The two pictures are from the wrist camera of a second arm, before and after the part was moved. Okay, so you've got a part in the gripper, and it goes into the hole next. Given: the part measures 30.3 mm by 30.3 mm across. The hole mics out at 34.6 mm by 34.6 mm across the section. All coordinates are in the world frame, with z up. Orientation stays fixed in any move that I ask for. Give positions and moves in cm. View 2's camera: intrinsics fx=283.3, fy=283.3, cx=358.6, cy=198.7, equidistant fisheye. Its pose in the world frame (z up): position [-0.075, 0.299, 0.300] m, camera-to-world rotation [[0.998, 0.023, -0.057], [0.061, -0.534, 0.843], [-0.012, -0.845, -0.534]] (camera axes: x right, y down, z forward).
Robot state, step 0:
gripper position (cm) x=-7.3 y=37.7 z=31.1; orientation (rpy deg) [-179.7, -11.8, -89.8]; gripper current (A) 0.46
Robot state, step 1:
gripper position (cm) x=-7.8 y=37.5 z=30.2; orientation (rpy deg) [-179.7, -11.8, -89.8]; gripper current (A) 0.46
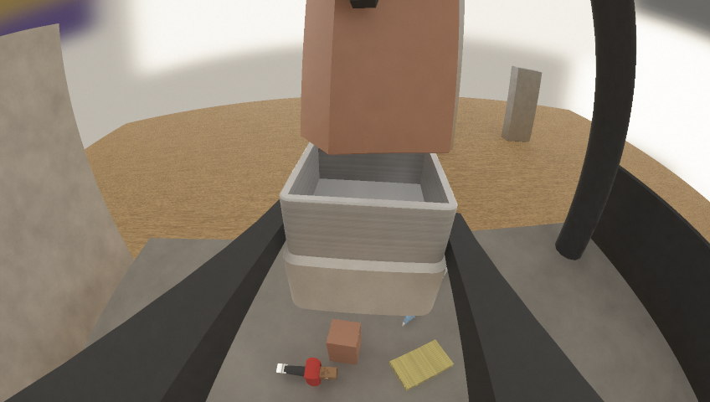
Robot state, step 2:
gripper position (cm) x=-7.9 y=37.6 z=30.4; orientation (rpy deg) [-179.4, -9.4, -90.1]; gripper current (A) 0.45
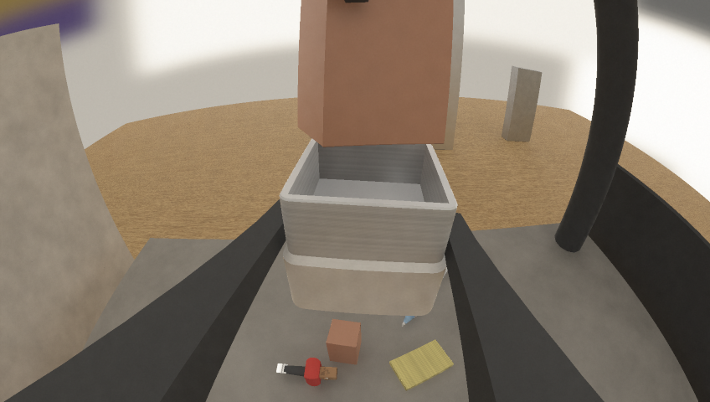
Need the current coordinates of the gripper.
x=-7.9 y=37.6 z=30.4

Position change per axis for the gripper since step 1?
x=-0.1 y=0.1 z=0.2

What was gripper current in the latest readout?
0.45 A
